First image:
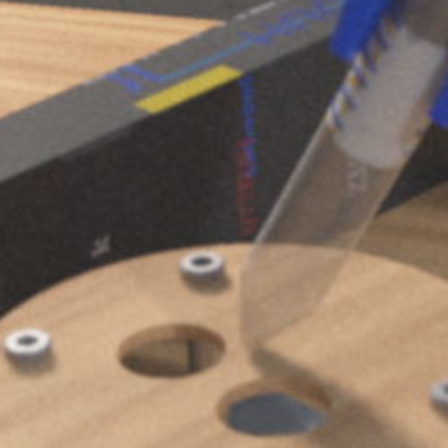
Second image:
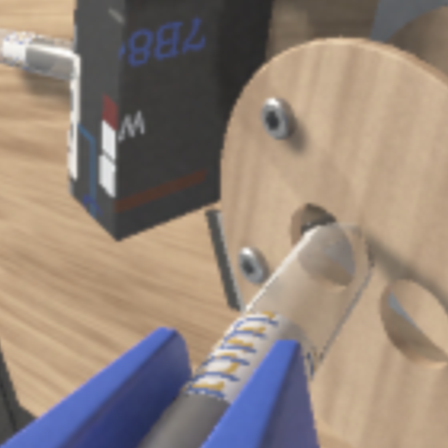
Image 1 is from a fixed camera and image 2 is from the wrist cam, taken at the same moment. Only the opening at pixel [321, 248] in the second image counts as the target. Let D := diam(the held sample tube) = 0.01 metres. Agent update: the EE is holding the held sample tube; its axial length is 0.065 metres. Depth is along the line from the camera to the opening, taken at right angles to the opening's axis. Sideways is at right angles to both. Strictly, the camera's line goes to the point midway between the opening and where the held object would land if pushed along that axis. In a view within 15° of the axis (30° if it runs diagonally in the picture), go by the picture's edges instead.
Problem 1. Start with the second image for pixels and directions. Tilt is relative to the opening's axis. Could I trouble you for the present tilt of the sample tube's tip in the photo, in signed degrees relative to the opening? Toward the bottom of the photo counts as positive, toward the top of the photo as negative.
-13°

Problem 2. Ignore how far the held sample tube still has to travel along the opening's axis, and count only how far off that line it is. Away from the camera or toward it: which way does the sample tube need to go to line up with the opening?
away

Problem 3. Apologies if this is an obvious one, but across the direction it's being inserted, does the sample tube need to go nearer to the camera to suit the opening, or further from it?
further

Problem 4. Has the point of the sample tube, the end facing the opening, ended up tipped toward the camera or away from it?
Away from it

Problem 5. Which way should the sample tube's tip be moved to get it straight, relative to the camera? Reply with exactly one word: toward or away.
toward
